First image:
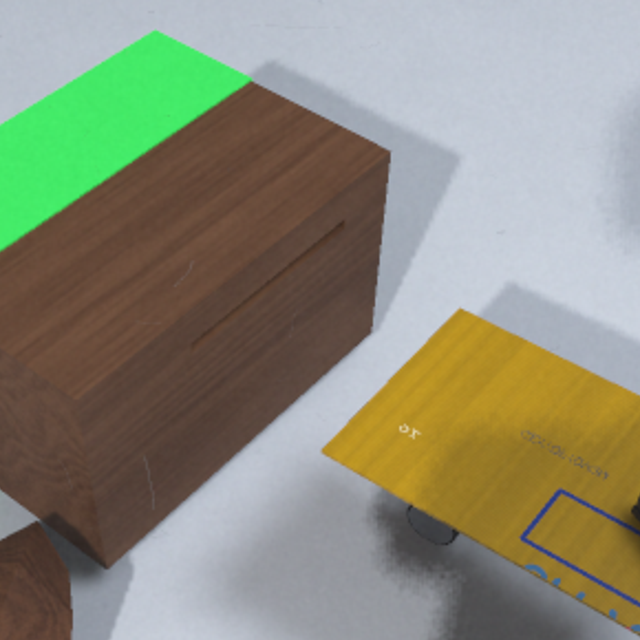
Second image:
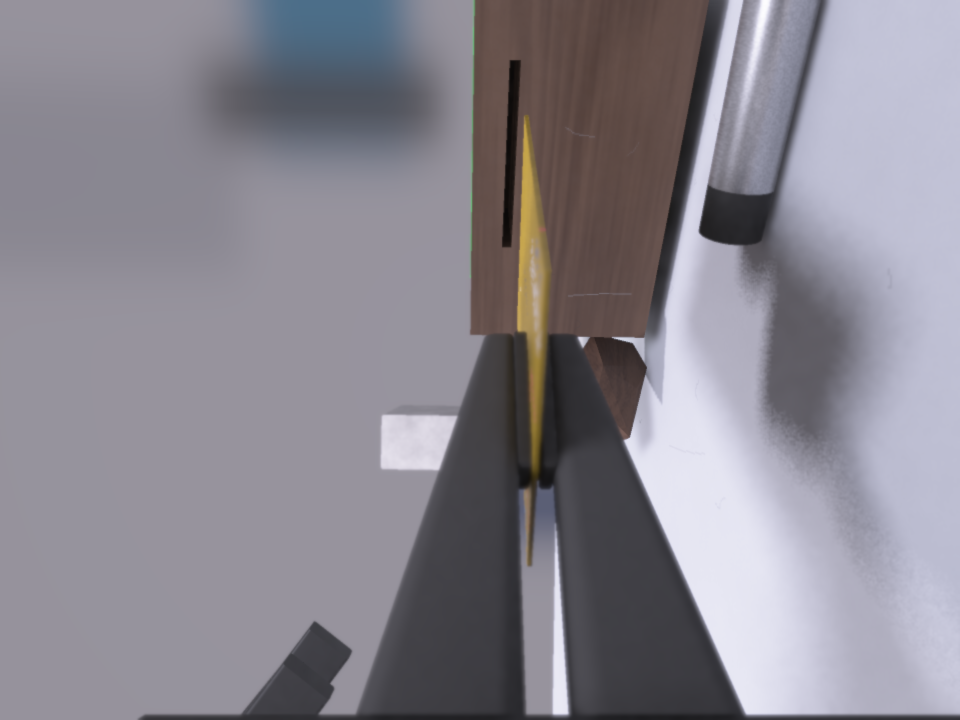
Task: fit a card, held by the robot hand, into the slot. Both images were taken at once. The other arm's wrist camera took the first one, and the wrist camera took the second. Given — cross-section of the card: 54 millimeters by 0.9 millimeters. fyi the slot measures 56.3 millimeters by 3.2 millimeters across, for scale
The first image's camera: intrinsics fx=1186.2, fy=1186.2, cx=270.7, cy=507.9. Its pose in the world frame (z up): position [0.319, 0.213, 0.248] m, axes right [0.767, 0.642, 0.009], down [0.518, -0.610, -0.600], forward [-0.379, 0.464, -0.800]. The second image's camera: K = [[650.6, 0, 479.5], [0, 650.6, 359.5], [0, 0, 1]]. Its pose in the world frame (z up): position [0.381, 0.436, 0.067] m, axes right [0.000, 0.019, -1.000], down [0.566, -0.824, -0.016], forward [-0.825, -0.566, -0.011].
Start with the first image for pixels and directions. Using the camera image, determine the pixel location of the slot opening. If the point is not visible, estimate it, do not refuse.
[271, 283]
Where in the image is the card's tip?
[393, 376]
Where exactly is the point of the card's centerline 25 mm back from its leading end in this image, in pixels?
[489, 427]
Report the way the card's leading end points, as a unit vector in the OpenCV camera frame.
[-0.79, -0.48, 0.39]
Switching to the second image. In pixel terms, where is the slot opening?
[510, 161]
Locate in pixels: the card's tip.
[522, 225]
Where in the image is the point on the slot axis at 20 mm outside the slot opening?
[513, 184]
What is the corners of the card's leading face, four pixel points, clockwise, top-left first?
[524, 121], [528, 121], [520, 313], [517, 313]
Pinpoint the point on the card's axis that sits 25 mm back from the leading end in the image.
[525, 266]
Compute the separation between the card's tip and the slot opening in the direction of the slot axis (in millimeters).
38.7 mm
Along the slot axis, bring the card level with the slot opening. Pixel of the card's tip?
[515, 175]
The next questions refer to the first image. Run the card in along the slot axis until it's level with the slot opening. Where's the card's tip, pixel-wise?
[260, 298]
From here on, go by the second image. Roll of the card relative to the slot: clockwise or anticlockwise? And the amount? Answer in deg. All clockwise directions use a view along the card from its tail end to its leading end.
Anticlockwise, 1.1°
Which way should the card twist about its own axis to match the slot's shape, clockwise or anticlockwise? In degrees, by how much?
Clockwise, 1.1°
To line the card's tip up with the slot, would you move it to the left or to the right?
Left
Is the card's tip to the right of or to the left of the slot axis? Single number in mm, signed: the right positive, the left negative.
0.9
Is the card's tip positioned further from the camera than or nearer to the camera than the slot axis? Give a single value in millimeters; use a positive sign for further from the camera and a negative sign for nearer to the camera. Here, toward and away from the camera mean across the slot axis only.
4.4
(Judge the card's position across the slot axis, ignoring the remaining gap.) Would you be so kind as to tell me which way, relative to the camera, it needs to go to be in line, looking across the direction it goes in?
Toward the camera
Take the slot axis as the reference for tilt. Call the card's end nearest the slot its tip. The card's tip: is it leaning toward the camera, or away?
away
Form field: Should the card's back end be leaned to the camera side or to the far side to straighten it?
The back end should be leaned 2.1° to the far side.
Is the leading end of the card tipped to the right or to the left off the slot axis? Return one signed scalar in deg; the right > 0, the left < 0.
1.4
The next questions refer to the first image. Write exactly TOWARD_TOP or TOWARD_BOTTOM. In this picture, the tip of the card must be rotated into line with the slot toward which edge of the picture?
TOWARD_TOP
